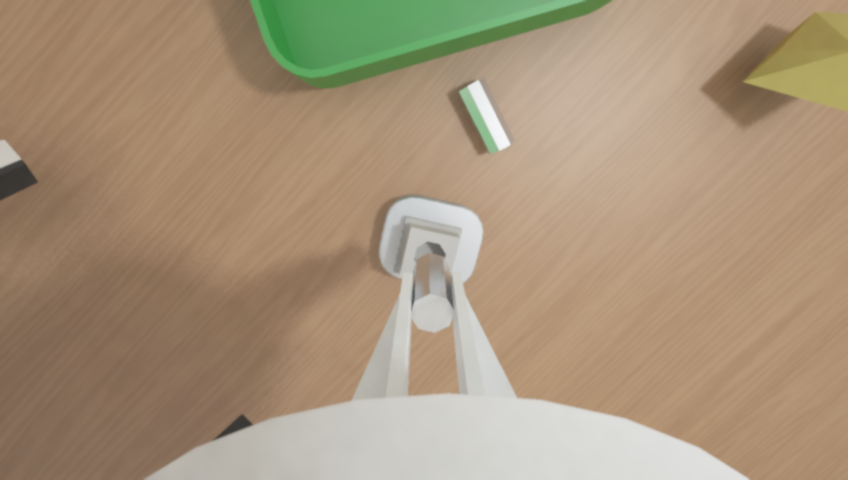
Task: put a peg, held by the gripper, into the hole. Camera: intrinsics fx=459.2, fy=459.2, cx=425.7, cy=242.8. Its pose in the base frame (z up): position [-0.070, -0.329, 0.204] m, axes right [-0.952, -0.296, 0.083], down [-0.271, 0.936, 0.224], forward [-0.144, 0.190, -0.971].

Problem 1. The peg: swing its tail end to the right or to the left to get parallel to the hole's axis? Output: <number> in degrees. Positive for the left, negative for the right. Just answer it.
-5
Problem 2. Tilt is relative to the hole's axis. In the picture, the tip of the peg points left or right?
right
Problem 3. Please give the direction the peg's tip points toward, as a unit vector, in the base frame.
[-0.03, -0.18, -0.98]
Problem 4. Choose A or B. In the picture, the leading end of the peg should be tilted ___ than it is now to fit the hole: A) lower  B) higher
A
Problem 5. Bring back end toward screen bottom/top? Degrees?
Toward screen top, 9°
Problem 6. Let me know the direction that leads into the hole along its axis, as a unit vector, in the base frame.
[0.00, 0.00, -1.00]
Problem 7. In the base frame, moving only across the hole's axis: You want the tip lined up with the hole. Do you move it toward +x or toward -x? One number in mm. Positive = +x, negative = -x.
-3.2
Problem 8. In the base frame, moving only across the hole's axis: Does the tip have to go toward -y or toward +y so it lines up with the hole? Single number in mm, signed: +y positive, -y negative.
2.6
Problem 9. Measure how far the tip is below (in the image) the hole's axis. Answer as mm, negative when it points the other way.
-3.4
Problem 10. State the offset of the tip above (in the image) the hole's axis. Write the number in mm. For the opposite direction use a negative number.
3.4
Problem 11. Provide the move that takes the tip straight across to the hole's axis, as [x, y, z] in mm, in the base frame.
[-3.2, 2.6, 0.0]
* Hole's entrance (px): [429, 257]
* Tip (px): [431, 269]
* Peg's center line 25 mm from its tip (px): [432, 306]
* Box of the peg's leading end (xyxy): [413, 253, 449, 285]
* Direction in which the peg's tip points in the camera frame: [0.00, -0.38, 0.93]
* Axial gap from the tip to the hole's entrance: 30.0 mm
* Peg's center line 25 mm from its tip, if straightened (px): [439, 293]
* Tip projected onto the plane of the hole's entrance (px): [424, 249]
